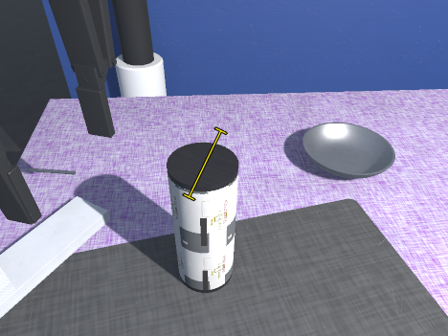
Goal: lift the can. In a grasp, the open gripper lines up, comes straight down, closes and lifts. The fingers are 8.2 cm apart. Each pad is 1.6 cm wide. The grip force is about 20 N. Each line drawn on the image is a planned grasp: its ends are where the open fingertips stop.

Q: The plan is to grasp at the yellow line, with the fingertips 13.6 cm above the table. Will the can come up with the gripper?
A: No
